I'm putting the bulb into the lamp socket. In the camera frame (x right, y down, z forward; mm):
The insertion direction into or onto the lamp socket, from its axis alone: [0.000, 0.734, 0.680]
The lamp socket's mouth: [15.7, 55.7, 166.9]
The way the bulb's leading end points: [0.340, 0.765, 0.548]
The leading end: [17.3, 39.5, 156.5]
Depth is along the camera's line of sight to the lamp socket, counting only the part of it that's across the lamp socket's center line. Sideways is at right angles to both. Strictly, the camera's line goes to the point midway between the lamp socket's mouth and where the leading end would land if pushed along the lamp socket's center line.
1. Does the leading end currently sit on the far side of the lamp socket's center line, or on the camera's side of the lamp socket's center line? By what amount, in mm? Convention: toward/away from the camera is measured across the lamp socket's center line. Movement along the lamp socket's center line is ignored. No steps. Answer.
Far side, 3.6 mm

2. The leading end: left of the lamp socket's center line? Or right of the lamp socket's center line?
Right

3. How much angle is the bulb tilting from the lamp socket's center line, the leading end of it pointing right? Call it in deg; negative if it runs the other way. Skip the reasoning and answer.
21

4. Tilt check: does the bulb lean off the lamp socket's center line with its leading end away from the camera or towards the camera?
Towards
